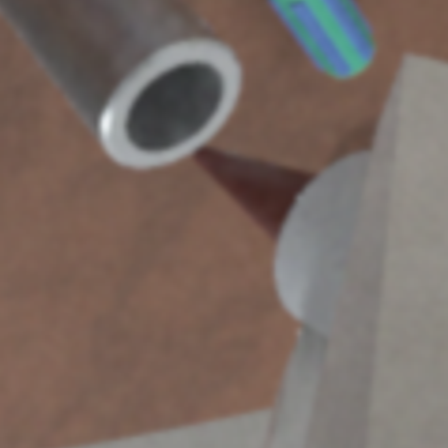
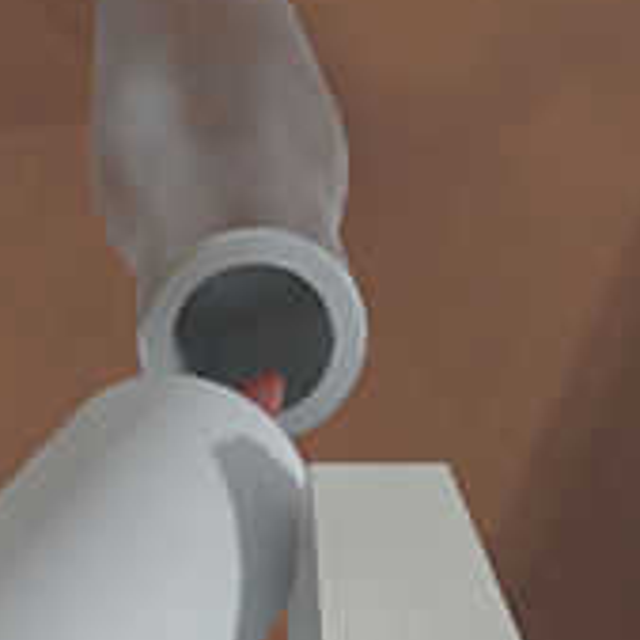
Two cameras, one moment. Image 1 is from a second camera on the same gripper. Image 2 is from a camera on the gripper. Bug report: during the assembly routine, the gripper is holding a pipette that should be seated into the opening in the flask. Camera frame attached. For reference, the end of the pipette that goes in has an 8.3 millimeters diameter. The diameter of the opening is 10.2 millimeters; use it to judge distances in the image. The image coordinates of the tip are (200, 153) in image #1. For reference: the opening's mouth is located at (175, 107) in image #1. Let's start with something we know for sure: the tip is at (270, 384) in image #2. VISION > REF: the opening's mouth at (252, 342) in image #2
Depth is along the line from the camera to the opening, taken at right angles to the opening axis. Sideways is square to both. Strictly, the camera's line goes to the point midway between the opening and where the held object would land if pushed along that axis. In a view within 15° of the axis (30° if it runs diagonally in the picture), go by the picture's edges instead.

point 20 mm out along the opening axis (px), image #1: (311, 257)
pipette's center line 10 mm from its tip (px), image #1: (274, 196)
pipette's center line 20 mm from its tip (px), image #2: (173, 513)
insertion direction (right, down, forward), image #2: [0.00, -0.49, 0.87]
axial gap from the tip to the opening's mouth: 5.5 mm
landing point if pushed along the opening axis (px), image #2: (263, 353)
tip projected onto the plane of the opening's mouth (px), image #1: (167, 115)
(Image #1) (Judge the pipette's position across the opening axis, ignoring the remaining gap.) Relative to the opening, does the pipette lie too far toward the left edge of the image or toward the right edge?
It lies too far toward the left edge.
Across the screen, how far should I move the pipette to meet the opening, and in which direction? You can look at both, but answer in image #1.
1.0 mm to the right
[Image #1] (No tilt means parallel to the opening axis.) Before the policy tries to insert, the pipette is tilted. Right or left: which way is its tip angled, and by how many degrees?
Left, 12 degrees
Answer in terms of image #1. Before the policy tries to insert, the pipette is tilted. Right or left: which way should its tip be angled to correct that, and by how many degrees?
Right, 12 degrees
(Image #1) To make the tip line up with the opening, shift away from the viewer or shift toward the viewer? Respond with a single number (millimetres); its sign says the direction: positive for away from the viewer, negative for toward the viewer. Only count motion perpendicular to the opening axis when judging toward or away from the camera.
-0.1
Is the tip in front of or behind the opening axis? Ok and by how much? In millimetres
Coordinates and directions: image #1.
0.1 mm behind
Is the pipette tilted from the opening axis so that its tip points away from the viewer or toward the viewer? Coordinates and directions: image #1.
away
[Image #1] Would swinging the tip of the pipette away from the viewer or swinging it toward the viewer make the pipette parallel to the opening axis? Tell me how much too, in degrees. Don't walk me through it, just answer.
14 deg toward
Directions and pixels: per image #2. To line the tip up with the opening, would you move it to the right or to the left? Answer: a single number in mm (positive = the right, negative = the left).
-0.5
